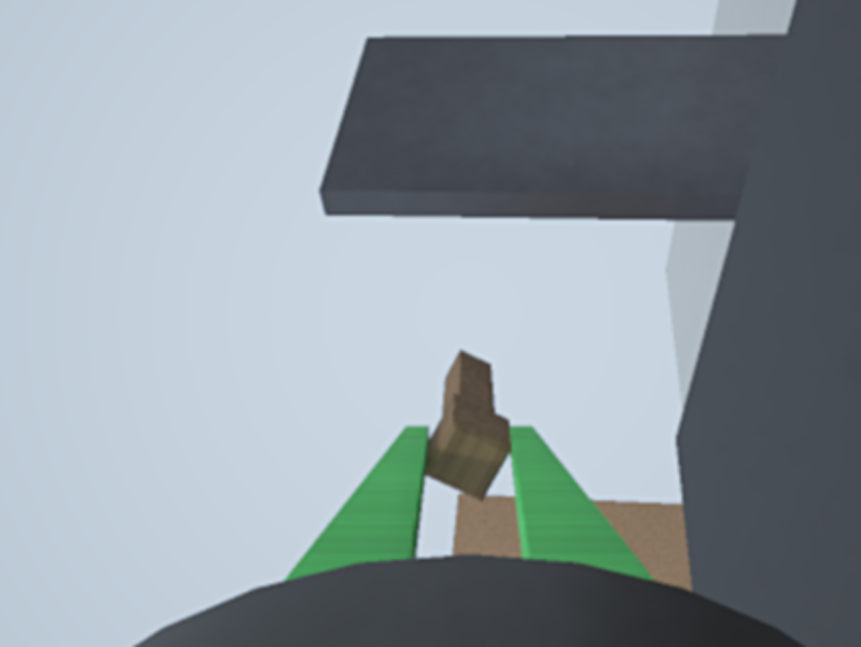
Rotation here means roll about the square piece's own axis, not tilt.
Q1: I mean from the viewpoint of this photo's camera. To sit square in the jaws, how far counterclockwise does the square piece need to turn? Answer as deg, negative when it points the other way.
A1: 27
